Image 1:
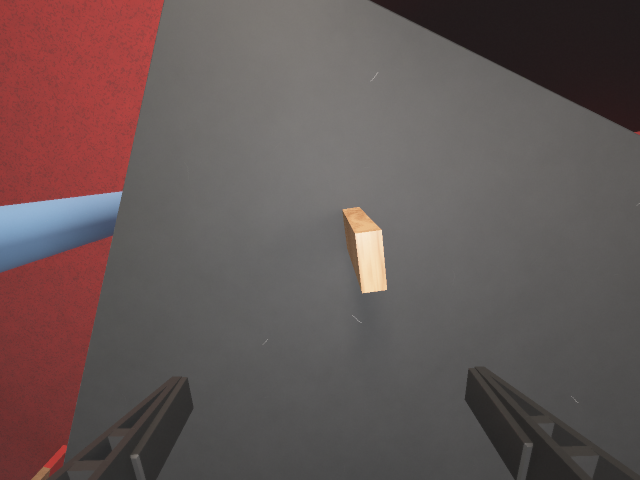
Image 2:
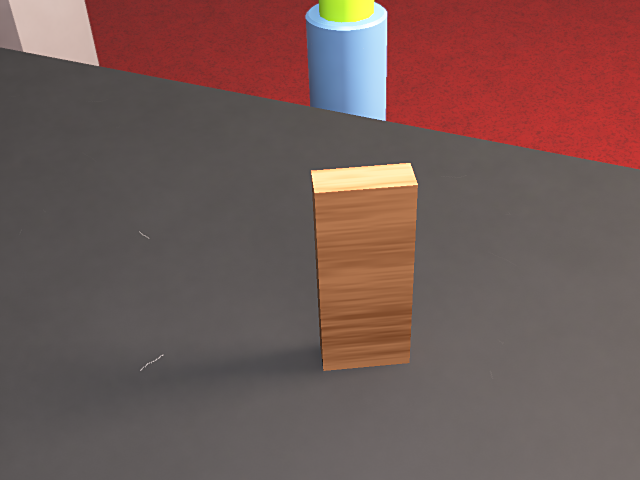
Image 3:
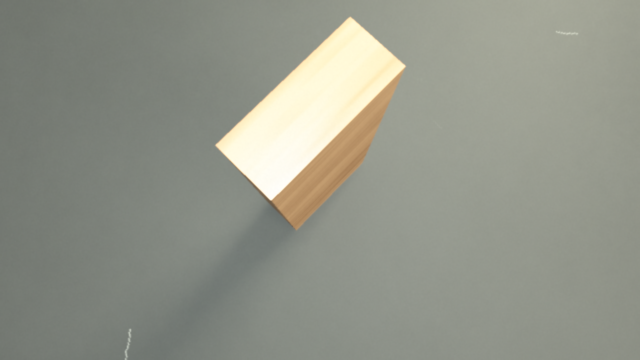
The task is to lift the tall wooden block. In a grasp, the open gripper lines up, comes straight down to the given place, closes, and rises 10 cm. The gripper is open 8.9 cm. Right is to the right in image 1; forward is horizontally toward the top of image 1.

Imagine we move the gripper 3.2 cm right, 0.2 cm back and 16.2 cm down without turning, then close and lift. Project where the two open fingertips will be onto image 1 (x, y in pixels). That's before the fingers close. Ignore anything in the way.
(309, 250) and (407, 247)

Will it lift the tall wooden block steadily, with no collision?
Yes

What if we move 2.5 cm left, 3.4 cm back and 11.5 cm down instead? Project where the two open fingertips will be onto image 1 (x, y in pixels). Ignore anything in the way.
(232, 308) and (348, 303)

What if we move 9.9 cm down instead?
(258, 274) and (389, 270)

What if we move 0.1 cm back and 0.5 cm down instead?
(198, 382) and (457, 374)

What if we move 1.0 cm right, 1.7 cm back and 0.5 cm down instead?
(230, 418) and (479, 411)
